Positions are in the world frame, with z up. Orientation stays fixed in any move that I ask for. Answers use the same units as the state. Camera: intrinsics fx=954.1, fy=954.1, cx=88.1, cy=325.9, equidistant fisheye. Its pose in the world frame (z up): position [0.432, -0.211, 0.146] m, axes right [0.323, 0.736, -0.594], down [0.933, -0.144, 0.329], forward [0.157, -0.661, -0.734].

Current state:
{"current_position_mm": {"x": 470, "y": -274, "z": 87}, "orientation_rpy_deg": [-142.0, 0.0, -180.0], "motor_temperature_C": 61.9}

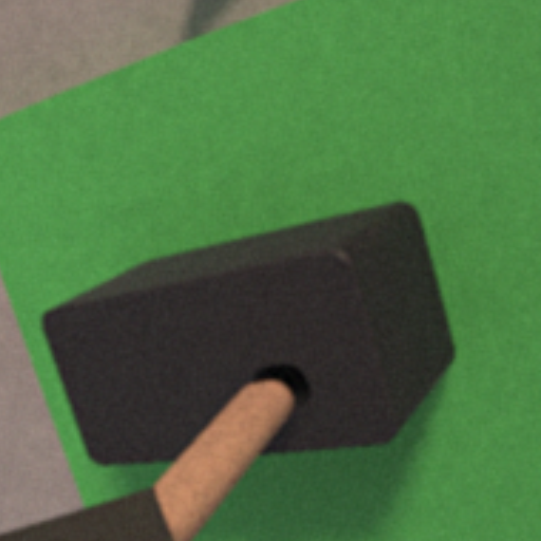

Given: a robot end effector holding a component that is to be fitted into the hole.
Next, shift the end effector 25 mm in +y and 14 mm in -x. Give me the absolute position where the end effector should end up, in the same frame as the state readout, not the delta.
{"x": 456, "y": -249, "z": 87}

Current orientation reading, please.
[-142.0, 0.0, -180.0]

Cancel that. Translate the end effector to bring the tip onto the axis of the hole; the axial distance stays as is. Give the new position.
{"x": 470, "y": -274, "z": 87}
